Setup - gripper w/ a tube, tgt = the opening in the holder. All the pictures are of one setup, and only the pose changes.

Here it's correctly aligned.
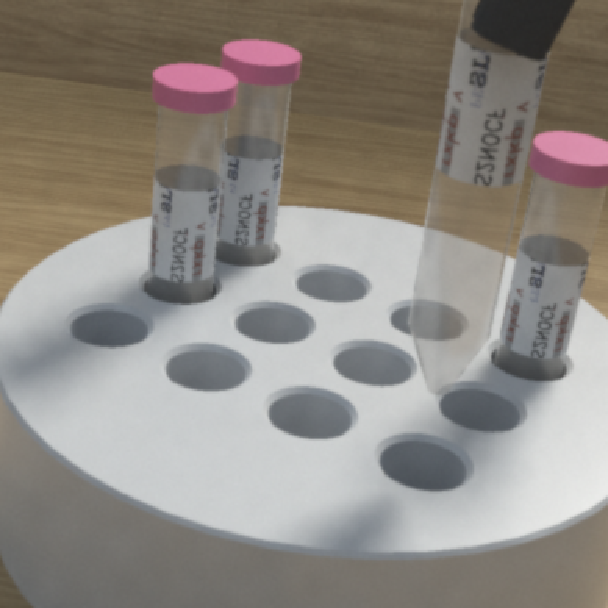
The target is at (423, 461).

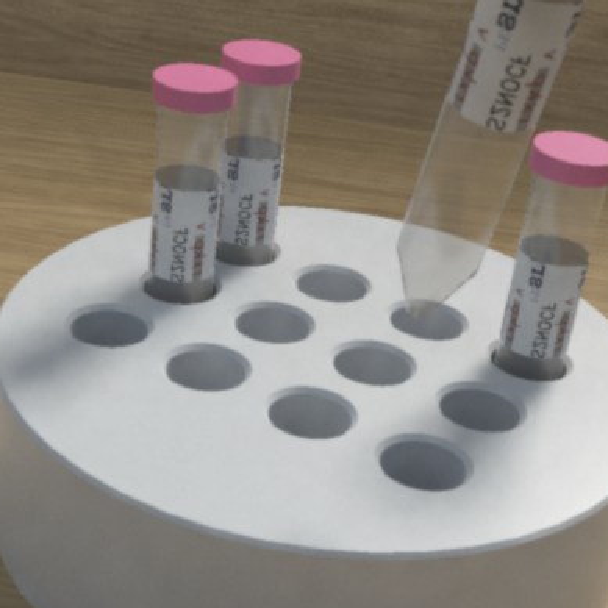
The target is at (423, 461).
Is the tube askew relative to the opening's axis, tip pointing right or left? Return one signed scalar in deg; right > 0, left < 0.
-8
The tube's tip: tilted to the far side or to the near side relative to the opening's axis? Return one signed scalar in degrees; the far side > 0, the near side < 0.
11
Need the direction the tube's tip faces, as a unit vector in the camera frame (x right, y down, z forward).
[-0.21, 0.73, 0.65]

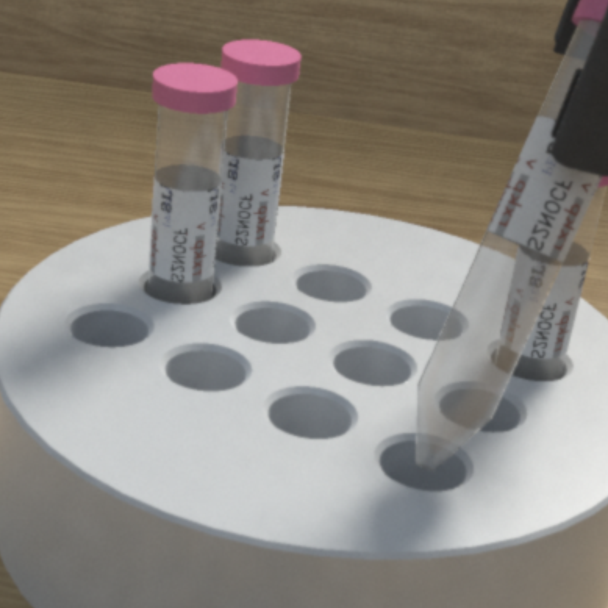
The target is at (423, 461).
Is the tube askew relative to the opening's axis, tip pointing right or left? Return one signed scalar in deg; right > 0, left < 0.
-13
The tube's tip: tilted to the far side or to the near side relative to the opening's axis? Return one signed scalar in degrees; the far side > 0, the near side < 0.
-25
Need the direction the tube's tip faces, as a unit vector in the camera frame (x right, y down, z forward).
[-0.40, 0.91, 0.11]

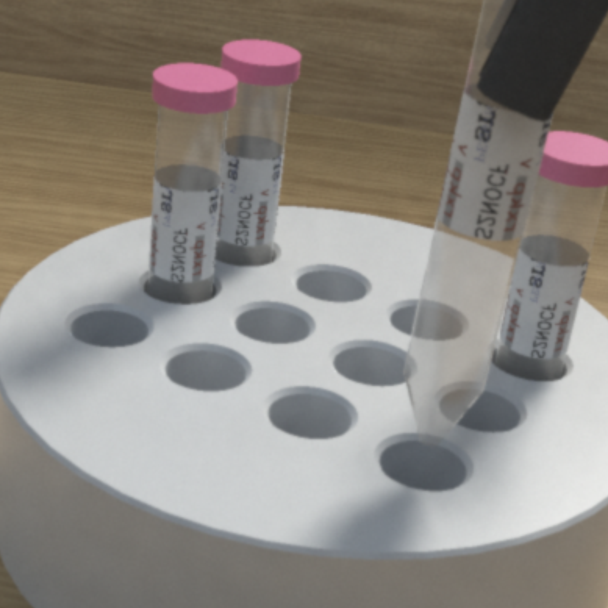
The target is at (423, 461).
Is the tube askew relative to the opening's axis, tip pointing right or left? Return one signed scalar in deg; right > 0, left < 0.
-2
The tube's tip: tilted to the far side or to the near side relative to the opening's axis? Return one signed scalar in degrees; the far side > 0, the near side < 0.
-3
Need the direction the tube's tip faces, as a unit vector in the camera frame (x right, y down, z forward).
[-0.15, 0.88, 0.45]

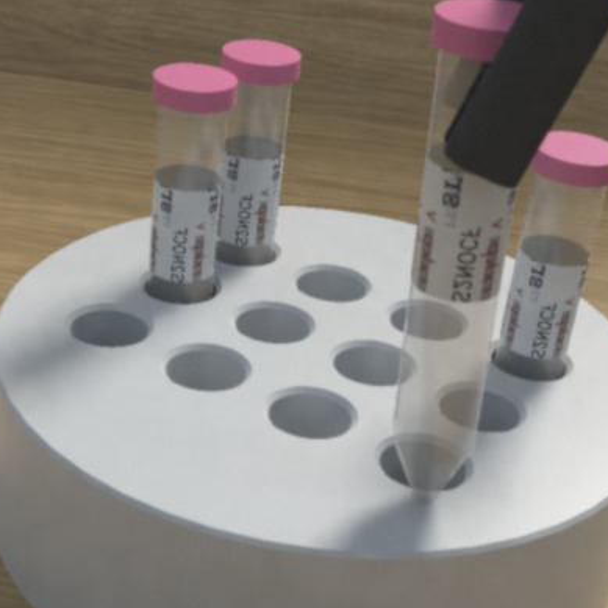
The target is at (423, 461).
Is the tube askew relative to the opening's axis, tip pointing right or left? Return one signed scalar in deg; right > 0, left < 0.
2
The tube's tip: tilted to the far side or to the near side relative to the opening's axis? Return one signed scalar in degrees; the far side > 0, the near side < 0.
0
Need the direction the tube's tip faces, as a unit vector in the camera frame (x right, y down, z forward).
[-0.07, 0.87, 0.48]

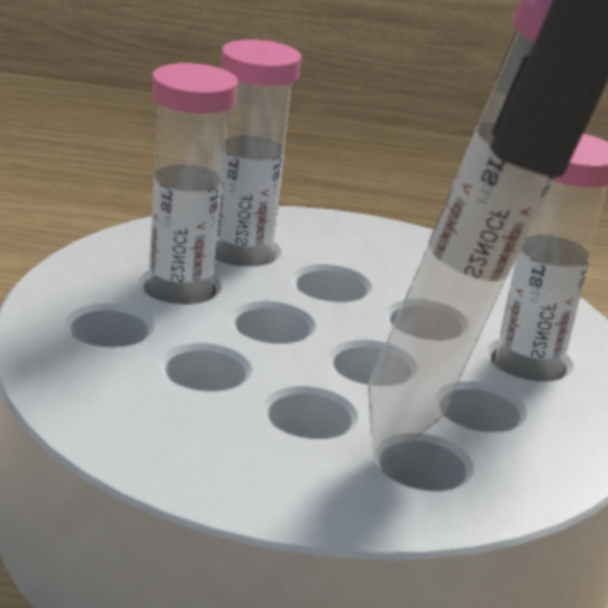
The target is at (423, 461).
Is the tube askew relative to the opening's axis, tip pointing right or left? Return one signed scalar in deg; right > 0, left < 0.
-12
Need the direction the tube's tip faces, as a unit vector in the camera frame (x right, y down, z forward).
[-0.31, 0.82, 0.49]

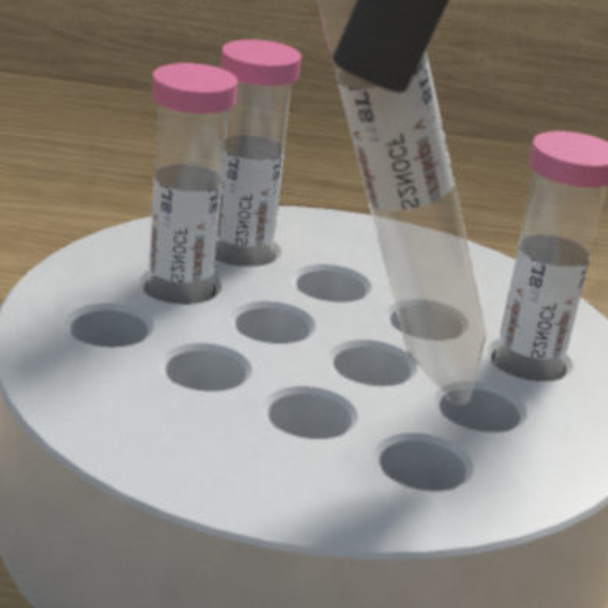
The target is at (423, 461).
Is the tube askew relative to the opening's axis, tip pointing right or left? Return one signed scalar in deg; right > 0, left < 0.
20
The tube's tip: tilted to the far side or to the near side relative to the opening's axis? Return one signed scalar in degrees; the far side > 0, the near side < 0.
6
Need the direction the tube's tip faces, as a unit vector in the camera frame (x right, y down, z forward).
[0.26, 0.83, 0.50]
